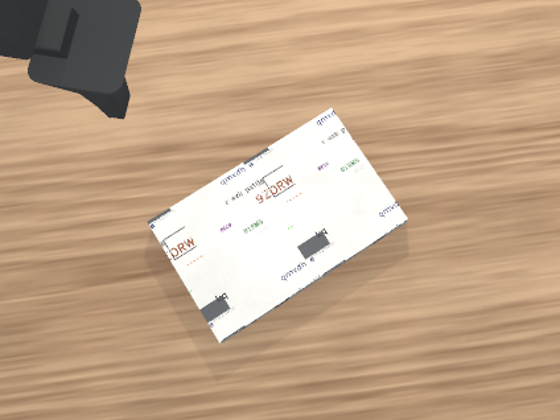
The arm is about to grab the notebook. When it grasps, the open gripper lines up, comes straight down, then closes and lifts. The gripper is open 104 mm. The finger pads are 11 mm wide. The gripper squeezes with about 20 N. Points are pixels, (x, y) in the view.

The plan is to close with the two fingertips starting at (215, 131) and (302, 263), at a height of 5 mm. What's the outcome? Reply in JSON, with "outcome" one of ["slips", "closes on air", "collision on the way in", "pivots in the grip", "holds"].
{"outcome": "collision on the way in"}
